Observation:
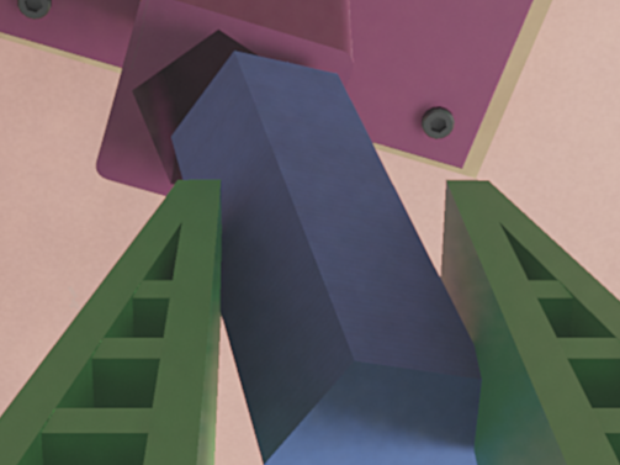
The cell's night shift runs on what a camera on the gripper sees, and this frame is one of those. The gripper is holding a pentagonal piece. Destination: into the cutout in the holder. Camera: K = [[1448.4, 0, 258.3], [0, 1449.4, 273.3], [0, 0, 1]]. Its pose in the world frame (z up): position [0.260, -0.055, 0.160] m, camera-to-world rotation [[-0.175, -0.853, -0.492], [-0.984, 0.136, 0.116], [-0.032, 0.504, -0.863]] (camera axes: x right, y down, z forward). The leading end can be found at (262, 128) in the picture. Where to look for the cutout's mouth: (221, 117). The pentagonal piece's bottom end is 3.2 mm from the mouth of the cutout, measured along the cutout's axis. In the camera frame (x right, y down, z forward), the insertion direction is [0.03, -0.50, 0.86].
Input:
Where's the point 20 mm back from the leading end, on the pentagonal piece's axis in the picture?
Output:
(308, 245)
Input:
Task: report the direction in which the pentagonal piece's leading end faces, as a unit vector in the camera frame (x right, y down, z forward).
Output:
[-0.19, -0.57, 0.80]
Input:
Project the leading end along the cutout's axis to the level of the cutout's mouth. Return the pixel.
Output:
(263, 114)
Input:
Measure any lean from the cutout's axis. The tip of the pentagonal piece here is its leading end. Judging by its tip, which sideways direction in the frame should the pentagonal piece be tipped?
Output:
Right
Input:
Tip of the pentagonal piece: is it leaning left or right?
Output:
Left.
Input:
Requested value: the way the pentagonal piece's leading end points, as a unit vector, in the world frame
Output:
[0.12, 0.20, -0.97]
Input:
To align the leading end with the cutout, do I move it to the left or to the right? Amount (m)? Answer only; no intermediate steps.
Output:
0.004 m left
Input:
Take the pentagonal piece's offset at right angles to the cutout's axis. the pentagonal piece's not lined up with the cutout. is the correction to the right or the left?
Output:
to the left
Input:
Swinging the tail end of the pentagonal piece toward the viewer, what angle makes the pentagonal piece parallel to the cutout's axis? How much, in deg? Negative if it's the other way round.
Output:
4
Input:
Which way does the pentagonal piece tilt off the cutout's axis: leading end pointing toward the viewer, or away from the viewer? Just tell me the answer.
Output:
toward
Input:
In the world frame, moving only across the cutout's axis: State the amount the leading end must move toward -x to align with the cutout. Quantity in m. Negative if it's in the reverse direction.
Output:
0.000
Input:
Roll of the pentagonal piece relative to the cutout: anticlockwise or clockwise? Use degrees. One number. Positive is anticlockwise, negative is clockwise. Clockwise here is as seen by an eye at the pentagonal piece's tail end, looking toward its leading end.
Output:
17
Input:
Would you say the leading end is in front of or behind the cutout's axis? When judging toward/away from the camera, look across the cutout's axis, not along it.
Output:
in front
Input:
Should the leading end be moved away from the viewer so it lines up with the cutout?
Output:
yes
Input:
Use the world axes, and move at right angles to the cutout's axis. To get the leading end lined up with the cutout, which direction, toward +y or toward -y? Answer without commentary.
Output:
+y
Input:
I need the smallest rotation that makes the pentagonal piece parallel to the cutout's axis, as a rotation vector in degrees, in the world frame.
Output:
[-11, 7, 0]
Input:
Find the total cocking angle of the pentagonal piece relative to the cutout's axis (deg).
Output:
13
